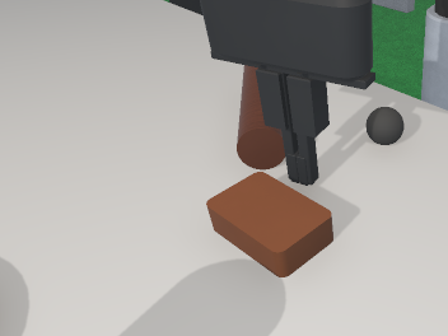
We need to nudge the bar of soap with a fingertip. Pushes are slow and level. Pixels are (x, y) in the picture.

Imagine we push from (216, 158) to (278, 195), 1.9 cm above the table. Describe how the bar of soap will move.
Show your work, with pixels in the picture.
In the picture, it goes mostly right.
The center of mass is at (270, 220). Projected to the push's height, it's at (269, 213).
The push's line passes above the center of mass.
Pushing right, above the center of mass, turns it clockwise.
Answer: It slides, and turns clockwise by about 20° (seen from above).
